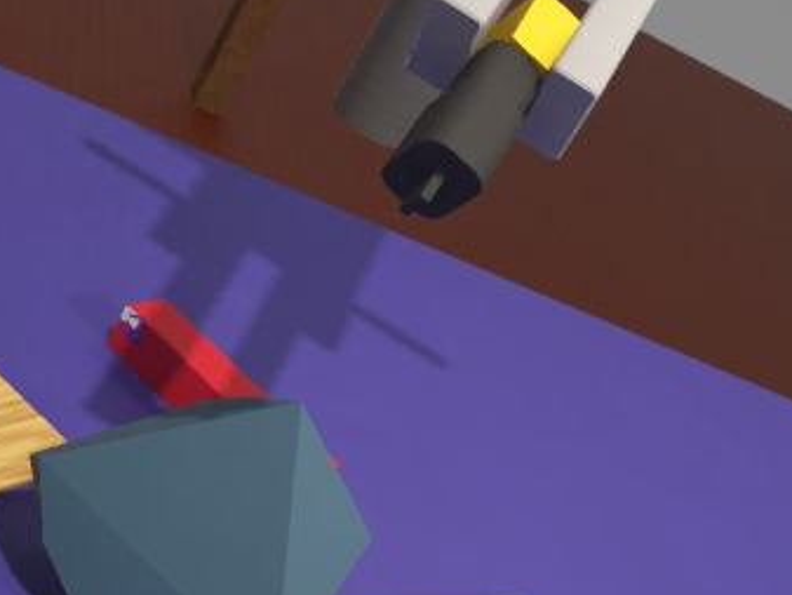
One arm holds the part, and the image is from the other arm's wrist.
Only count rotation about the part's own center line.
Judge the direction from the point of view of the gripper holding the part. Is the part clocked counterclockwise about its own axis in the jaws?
yes

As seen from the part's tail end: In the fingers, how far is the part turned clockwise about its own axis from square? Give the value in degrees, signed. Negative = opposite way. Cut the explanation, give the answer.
-16

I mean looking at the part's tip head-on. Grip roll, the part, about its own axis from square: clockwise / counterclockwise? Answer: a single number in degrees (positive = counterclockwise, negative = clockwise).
-16

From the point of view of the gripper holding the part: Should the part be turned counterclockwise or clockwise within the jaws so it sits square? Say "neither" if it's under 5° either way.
clockwise
